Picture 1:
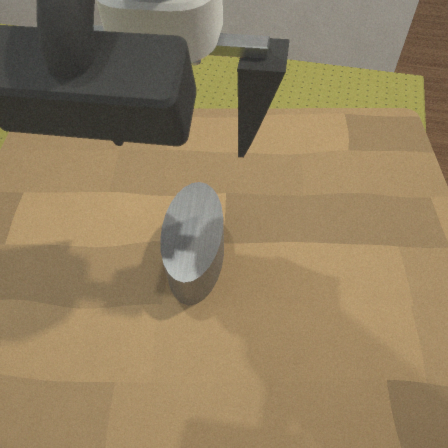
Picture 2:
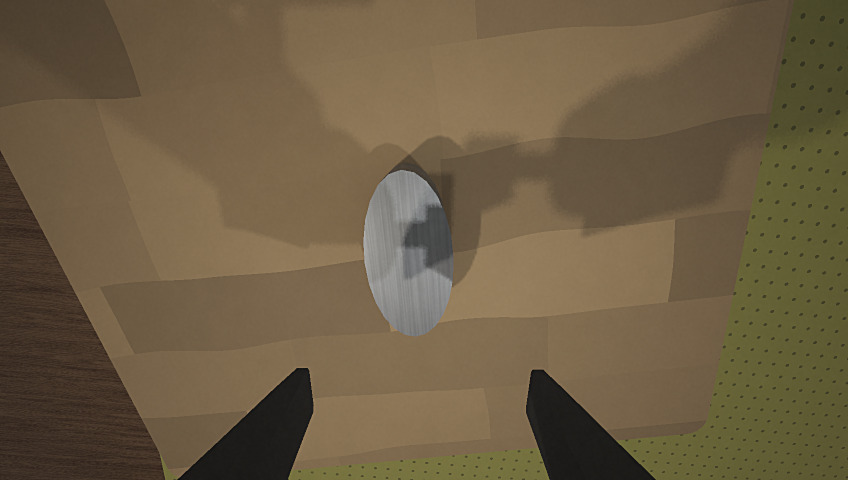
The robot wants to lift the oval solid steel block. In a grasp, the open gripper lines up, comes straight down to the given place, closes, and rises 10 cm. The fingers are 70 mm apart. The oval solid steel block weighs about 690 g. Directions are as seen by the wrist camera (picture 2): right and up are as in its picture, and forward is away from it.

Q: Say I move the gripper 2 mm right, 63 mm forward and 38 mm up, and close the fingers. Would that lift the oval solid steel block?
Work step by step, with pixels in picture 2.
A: Open fingertips: [358, 259] and [493, 260]
Their height above the table: 18 mm
Way in: clear.
The fingers overlap it by 15 mm from their tips.
Width at the pads: 41 mm
Once gripped, the pads press on it head-on.
Weight: about 690 g
Center of mass: [410, 248], 6 mm horizontally from the middle of where it's gripped
The pads can hold that.
Answer: Yes
